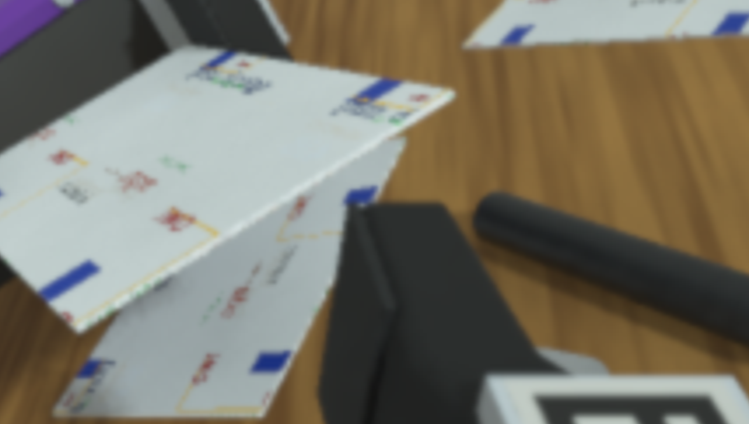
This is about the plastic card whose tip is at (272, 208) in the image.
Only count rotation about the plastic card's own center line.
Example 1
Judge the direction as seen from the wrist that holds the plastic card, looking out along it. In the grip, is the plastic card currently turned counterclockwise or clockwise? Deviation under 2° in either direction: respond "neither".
counterclockwise
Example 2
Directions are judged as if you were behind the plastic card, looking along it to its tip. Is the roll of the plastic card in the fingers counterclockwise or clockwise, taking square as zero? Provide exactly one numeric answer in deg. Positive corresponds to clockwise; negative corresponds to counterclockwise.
-5
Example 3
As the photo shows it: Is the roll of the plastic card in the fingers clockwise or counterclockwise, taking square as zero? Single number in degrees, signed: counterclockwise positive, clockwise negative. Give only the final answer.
-5
